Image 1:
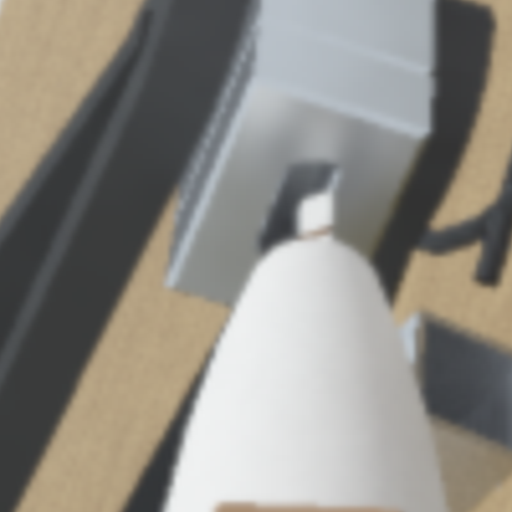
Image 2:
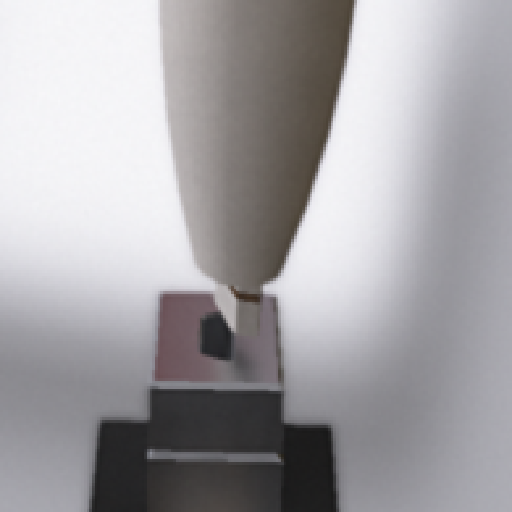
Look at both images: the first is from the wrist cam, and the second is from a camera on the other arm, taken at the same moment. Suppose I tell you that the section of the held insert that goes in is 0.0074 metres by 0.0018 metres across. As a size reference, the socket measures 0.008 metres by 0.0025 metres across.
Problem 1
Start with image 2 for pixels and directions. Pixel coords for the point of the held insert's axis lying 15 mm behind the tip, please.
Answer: (245, 148)
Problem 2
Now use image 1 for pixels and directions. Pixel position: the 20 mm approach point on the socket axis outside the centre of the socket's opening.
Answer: (274, 443)
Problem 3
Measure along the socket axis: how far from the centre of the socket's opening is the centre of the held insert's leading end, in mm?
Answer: 1.7 mm
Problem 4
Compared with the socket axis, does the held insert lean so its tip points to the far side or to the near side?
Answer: near side
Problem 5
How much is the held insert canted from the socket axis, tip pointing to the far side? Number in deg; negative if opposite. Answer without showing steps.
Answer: -3
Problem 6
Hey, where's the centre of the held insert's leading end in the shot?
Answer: (315, 239)
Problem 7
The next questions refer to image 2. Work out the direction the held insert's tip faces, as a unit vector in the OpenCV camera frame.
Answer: [-0.05, 0.95, 0.30]
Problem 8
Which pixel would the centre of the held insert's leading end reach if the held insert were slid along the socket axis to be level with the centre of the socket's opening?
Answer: (233, 335)
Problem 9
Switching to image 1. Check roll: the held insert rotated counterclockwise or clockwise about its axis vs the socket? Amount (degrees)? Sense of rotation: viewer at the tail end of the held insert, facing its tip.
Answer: 18° counterclockwise
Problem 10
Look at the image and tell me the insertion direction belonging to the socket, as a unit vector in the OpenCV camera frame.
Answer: [0.08, -0.51, 0.86]
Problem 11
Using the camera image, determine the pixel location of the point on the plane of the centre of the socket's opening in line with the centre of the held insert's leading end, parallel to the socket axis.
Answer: (317, 221)
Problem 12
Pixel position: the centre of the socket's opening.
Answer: (294, 214)
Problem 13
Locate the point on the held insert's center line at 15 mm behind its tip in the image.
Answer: (310, 421)
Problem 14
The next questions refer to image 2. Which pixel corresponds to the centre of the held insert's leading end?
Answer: (234, 316)
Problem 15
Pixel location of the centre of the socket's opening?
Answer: (216, 334)
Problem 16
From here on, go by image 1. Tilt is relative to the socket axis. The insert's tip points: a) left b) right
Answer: a
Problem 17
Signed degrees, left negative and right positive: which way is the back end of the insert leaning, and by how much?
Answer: +2°
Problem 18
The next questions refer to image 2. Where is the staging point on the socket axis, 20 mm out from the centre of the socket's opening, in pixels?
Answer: (220, 105)
